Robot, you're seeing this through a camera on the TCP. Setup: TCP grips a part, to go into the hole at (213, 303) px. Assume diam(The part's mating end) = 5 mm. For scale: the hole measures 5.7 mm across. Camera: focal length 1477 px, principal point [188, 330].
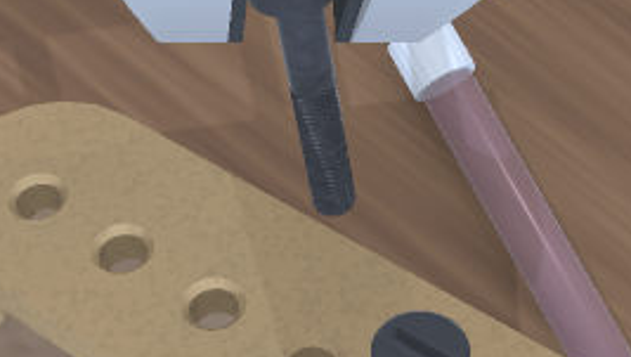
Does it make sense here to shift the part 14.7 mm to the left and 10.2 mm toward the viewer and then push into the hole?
Not yet. Tilt the part's back end 5.0° to the right, pivoting on its tip. Then make that move, and push it straight in.
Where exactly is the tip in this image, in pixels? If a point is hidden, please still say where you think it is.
[334, 200]
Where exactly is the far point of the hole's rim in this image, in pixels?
[212, 283]
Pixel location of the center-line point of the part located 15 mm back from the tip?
[317, 110]
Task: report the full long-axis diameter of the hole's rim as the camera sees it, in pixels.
50 px
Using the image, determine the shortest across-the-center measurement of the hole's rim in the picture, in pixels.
40 px
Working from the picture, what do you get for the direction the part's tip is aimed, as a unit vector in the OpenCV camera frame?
[0.20, 0.56, 0.80]
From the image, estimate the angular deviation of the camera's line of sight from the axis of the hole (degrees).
37.6°
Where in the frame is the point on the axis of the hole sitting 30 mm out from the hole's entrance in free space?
[183, 115]
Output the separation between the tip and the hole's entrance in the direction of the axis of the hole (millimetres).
3.5 mm
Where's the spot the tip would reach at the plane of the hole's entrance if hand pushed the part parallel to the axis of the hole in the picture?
[335, 220]
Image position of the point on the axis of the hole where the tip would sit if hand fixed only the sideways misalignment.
[210, 284]
